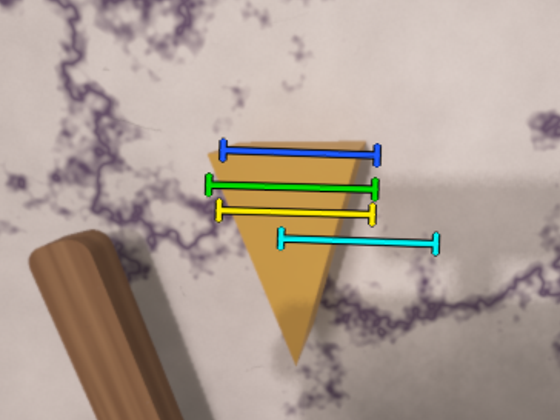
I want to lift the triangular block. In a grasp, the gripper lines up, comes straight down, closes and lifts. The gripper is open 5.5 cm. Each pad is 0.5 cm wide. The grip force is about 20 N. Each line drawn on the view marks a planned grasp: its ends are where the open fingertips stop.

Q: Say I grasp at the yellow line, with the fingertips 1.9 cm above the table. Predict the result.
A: It's held firmly, and lifts cleanly.
